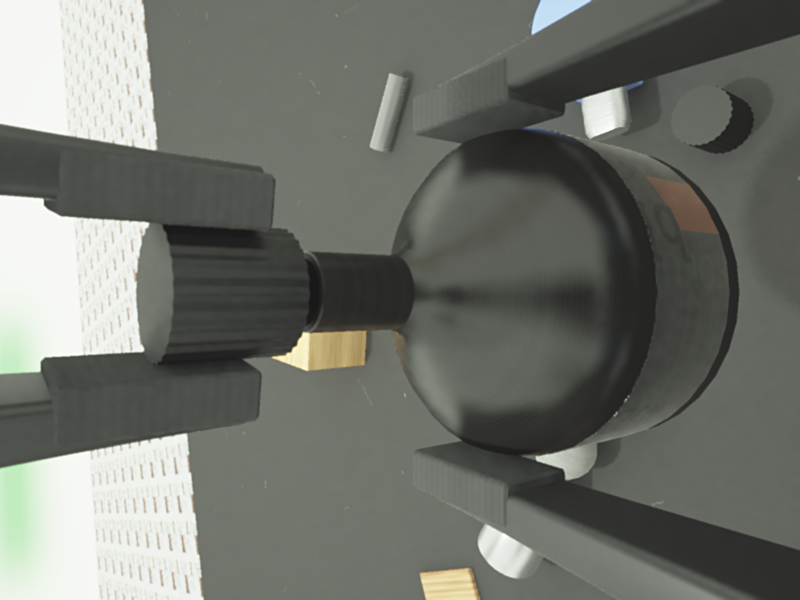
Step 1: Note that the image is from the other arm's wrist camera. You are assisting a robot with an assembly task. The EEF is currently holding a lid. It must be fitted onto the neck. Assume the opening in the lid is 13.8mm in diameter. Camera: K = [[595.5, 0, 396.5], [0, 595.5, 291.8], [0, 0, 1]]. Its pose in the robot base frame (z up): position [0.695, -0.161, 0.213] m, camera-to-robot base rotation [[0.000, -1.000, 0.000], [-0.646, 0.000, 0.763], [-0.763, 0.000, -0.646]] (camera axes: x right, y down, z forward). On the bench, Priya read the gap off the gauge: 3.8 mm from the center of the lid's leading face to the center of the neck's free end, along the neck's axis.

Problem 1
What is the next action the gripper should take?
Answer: It's lined up and straight, so guide it straight on.
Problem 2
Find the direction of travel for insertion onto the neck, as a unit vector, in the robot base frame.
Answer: [0.00, -0.07, -1.00]
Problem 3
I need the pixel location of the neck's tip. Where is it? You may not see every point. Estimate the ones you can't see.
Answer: (303, 292)
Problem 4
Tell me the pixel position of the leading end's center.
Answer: (279, 292)
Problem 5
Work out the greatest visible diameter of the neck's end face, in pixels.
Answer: 82 px
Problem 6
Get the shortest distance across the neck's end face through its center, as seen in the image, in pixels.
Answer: 38 px
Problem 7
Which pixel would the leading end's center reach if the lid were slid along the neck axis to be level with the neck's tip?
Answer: (303, 292)
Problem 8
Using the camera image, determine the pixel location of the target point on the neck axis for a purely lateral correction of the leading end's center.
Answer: (279, 292)
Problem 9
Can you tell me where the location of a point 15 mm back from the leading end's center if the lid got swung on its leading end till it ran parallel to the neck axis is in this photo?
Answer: (174, 292)
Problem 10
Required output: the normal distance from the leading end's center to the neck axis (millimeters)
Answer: 0 mm
